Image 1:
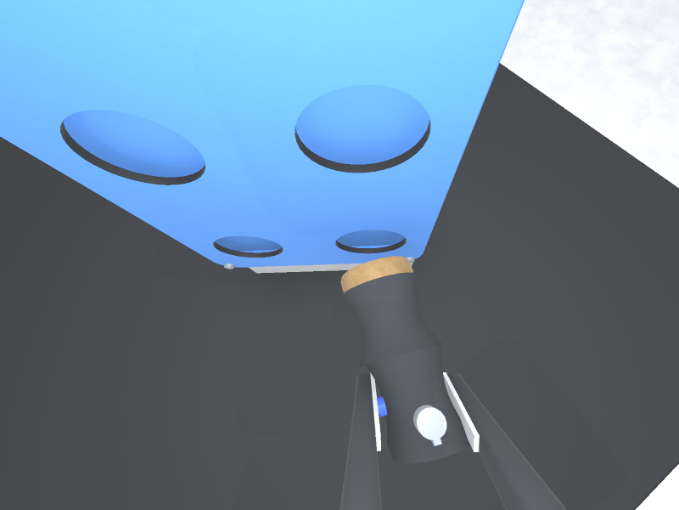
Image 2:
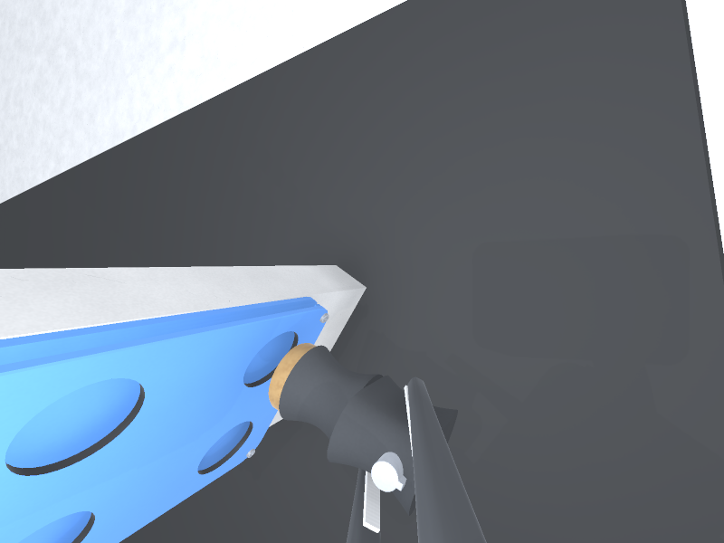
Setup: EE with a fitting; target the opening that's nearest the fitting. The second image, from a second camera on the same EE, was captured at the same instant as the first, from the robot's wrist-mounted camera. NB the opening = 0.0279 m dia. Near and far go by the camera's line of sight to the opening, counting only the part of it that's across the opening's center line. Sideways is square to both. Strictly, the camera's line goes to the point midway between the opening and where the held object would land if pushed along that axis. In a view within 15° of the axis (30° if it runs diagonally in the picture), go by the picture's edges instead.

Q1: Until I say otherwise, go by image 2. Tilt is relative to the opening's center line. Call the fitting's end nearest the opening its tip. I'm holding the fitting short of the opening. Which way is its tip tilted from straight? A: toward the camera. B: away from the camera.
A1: B
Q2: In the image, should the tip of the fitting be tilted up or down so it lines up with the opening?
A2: up
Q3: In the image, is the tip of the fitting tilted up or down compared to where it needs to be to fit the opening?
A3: down
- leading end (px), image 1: (374, 269)
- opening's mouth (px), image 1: (370, 242)
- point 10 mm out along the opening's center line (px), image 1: (371, 267)
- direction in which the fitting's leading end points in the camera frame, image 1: [-0.25, -0.91, 0.32]
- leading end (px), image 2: (292, 374)
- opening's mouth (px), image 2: (272, 359)
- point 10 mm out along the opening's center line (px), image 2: (289, 375)
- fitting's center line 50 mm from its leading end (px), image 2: (406, 439)
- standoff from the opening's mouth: 10.9 mm
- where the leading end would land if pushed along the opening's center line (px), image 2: (274, 356)
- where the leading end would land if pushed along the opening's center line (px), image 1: (373, 243)
